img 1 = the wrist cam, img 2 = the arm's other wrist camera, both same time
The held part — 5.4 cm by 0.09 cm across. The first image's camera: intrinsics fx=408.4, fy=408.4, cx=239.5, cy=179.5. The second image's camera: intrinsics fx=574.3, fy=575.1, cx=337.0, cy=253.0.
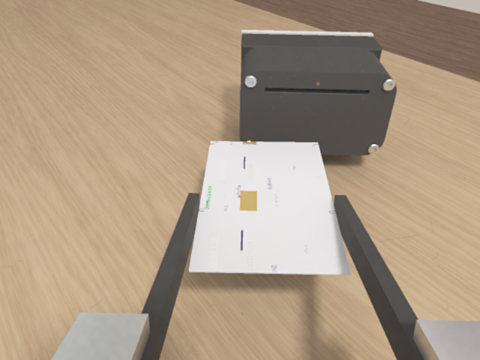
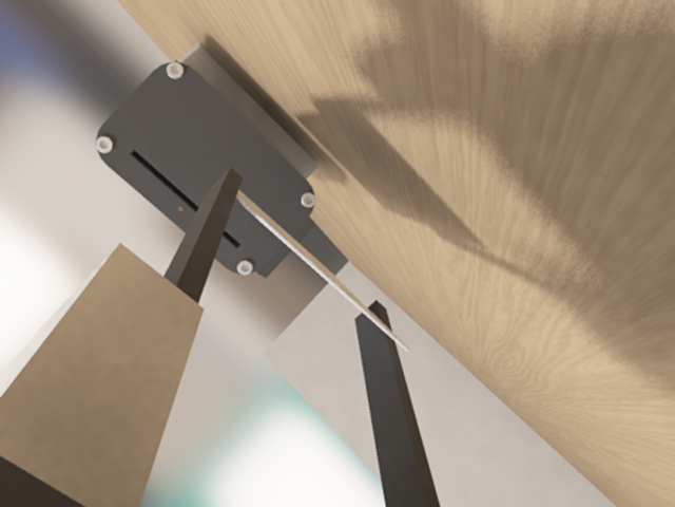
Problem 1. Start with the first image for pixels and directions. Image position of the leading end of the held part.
(264, 142)

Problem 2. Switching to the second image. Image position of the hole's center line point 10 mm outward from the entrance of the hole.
(188, 203)

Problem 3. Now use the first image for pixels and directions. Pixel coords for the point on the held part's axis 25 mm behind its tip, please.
(265, 170)

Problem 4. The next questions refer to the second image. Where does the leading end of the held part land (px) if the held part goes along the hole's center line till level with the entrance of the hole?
(268, 216)

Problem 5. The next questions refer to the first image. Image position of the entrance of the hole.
(316, 91)

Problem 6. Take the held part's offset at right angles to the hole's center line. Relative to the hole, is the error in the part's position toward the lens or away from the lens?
Away from the lens

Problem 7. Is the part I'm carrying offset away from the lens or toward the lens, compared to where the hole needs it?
It's offset away from the lens.

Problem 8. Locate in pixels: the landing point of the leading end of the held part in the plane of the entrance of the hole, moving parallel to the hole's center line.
(263, 119)

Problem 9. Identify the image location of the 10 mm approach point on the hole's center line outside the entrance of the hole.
(319, 99)

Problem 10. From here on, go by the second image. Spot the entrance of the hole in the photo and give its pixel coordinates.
(188, 200)

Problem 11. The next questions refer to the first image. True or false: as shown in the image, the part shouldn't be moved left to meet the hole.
True

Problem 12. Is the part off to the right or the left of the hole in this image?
The left

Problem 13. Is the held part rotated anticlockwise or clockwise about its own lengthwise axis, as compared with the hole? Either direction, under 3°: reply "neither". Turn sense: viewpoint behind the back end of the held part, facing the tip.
neither

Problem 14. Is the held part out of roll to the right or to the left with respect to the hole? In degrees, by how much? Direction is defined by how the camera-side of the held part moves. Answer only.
1.0° left

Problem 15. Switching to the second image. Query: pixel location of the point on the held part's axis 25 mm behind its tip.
(288, 237)

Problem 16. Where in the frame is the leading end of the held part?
(277, 225)

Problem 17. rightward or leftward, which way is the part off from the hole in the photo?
rightward

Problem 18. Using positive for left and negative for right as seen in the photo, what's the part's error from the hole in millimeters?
-32 mm
